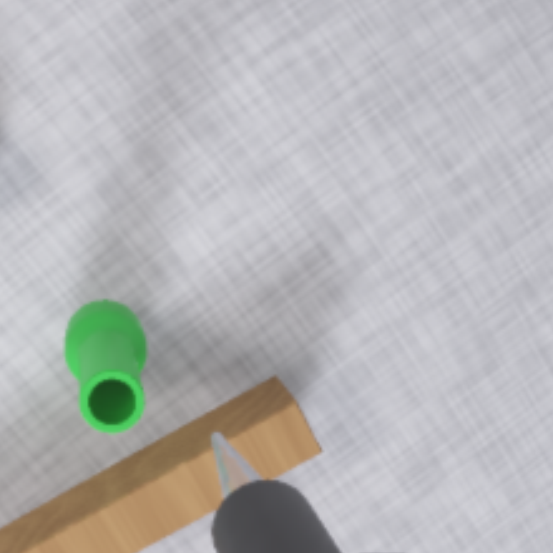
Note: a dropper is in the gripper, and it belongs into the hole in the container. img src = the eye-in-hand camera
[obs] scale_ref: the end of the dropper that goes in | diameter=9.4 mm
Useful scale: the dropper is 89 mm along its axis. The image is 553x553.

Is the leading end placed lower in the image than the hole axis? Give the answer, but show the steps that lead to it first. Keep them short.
Leading end at (216, 437), hole at (112, 402)
Gap along the axis ≈ 31.7 mm
Pushed straight in, it lands at (197, 394)
Its miss has a component of 7.4 px up in the image
Scale that way ≈ 4.65 px/mm
Offset = 7.4 / 4.65 = 1.6 mm
=> no
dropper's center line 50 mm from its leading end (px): (271, 544)
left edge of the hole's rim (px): (87, 402)
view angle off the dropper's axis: 19°
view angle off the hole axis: 14°
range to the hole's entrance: 21.8 cm
